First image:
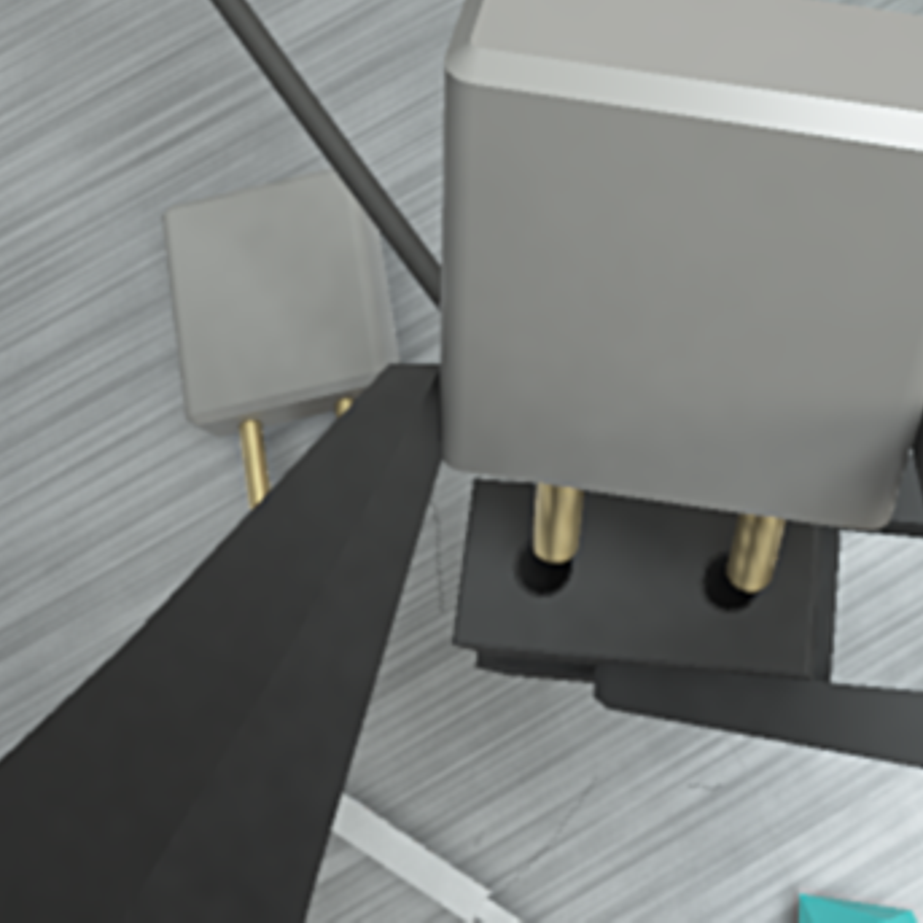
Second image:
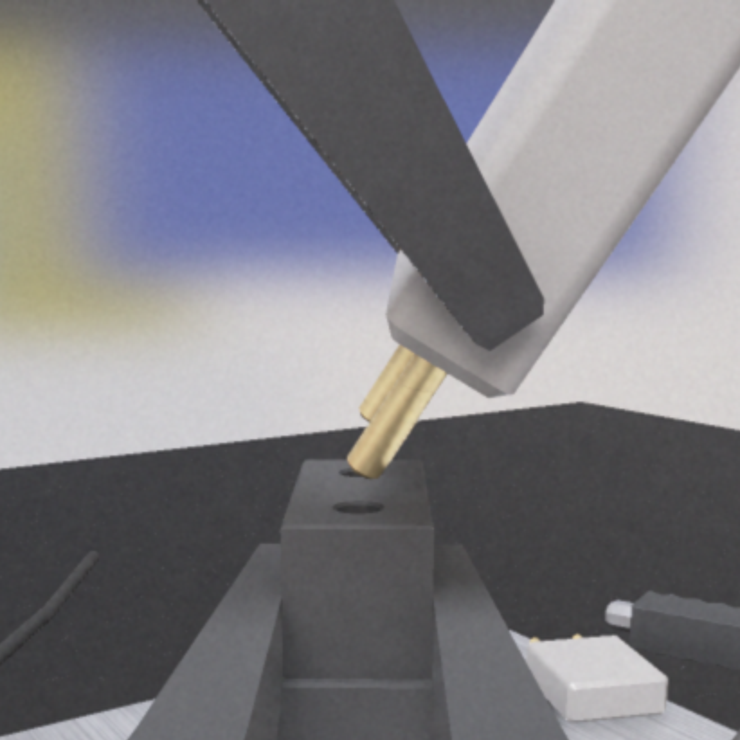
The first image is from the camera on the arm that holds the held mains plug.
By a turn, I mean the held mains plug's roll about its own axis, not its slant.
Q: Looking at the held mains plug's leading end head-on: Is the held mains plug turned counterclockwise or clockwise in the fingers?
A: Counterclockwise

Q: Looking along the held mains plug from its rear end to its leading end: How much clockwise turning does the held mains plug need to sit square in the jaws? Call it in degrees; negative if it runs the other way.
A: -5

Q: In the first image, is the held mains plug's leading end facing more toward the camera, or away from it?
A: Away

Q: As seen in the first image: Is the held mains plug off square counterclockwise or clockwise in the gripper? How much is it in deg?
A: Clockwise, 5°
